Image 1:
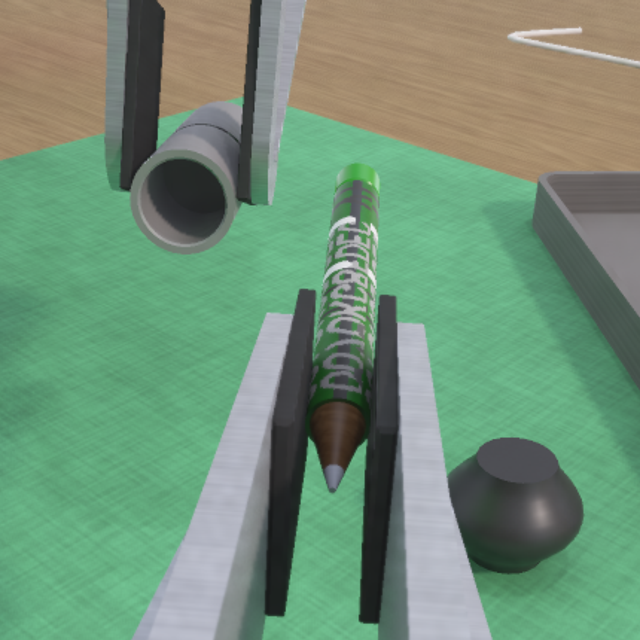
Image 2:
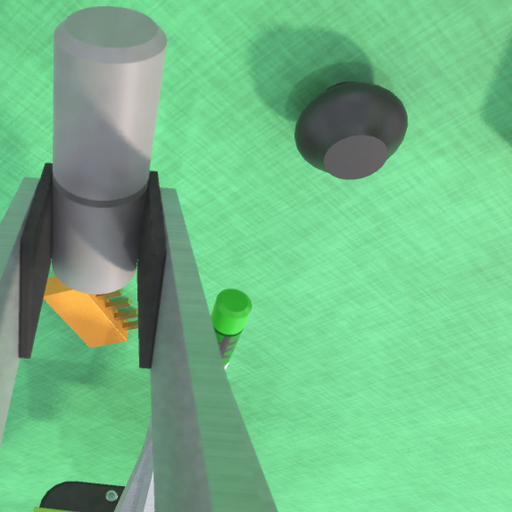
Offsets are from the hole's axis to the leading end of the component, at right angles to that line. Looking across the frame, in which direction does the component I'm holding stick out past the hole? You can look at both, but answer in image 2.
To the right.
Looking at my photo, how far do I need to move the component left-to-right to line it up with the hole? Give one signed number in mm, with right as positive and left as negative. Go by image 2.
-30.6 mm
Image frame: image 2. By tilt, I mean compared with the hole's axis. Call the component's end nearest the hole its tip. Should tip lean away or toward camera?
away
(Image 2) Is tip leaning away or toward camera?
toward
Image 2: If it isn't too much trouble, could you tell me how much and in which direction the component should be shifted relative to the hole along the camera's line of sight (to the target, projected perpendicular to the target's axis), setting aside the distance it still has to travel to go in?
2.3 mm away from the camera
